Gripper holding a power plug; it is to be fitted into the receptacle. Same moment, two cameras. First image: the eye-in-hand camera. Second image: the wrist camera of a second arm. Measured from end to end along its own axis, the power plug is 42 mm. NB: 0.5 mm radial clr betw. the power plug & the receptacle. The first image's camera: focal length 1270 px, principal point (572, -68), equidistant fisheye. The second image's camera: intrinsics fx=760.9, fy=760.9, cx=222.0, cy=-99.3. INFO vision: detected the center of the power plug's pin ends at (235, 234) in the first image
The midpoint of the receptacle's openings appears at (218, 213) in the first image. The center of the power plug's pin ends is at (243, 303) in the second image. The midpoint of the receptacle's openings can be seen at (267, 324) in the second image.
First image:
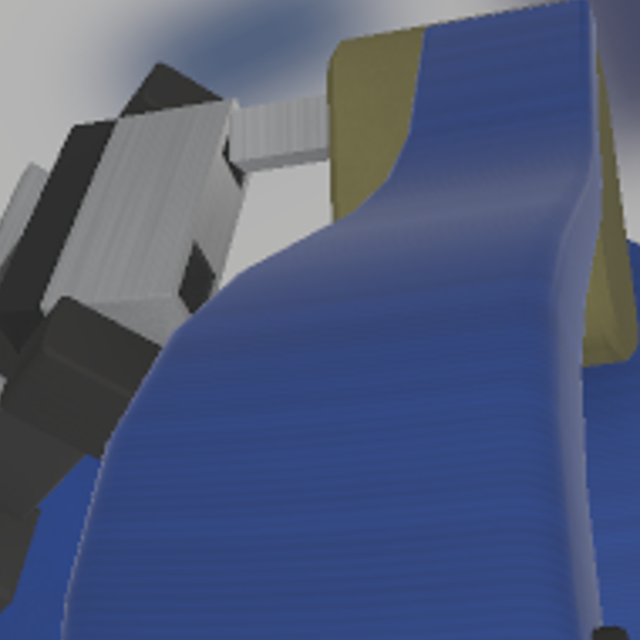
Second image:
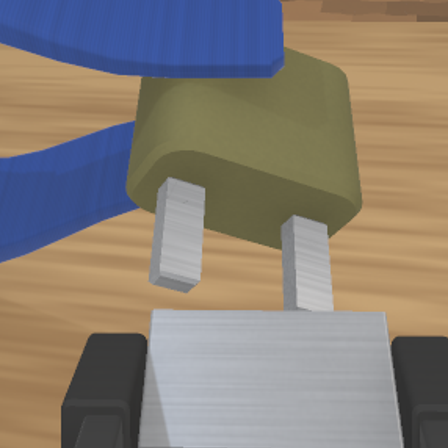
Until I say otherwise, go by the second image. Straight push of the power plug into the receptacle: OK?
No. Twist the power plug 29.1 degrees clockwise, as seen from its rear end. Move the power plug 4 mm right. Then guide it straight in.
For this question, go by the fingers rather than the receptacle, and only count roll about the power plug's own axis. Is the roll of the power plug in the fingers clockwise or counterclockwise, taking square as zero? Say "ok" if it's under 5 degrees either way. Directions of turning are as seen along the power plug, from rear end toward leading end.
counterclockwise
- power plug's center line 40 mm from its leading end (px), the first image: (589, 181)
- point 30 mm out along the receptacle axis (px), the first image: (472, 175)
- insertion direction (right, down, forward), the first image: [-0.97, 0.19, 0.12]
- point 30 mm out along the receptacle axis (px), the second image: (264, 141)
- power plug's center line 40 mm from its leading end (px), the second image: (245, 80)
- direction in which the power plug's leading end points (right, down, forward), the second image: [-0.03, 0.62, -0.78]
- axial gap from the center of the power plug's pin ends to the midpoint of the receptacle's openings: 3 mm
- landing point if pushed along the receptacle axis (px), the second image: (243, 322)
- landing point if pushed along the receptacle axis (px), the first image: (213, 237)
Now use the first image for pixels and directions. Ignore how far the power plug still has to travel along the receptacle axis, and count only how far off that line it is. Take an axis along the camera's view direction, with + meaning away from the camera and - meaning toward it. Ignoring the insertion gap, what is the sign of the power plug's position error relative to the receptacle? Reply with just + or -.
-
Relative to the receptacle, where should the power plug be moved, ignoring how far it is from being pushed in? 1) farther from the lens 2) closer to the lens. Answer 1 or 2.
1
